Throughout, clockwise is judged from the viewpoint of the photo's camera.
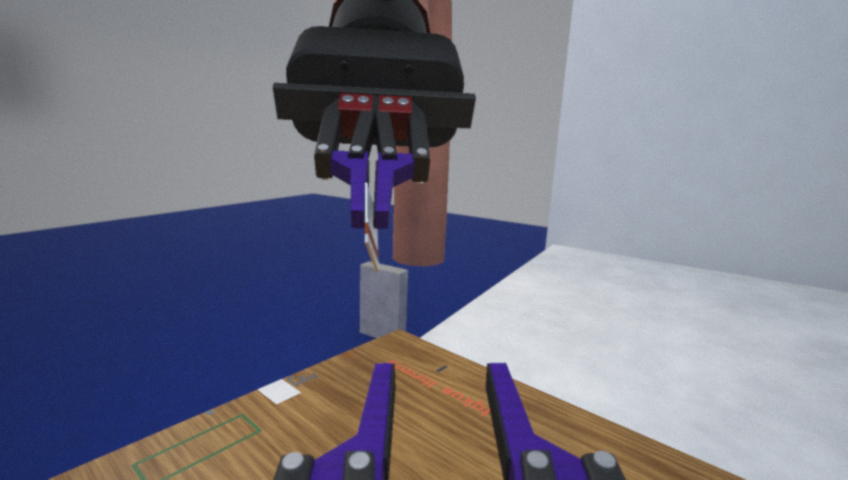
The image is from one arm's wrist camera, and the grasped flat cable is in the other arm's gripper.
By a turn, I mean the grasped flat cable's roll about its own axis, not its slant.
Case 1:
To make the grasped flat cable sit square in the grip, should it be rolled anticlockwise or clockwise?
Clockwise
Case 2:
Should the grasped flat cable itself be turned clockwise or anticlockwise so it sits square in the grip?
Clockwise
